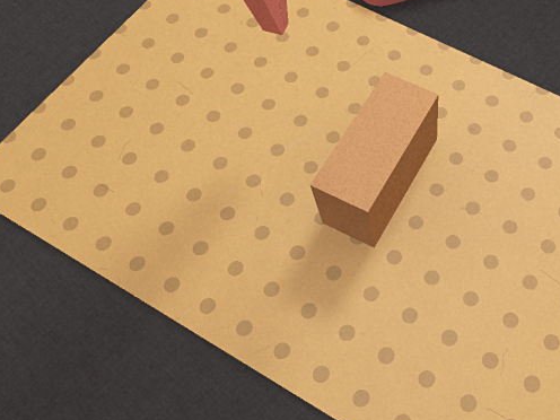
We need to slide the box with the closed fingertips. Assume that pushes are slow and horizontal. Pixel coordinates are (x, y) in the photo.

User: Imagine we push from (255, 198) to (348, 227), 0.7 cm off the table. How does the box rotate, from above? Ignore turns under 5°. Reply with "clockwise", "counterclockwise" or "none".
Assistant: counterclockwise
